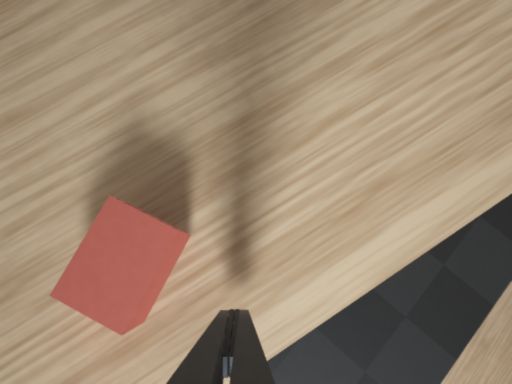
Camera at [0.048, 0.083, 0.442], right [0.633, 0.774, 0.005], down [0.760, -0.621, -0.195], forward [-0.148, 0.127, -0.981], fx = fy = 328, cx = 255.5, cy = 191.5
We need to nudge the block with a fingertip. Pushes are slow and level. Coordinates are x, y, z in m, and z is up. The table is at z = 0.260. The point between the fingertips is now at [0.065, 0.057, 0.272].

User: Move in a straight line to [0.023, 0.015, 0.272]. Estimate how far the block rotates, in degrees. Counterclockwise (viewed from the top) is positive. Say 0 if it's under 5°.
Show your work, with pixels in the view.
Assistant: The push goes from [234, 317] to [115, 305].
In the view, it goes mostly left.
The center of mass is at [127, 262].
The push's line passes below the center of mass.
Pushing left, below the center of mass, turns it clockwise.
Answer: -35

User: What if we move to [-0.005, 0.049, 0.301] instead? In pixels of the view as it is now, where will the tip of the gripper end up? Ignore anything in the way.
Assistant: [115, 211]

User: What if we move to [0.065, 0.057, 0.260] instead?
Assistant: [236, 313]
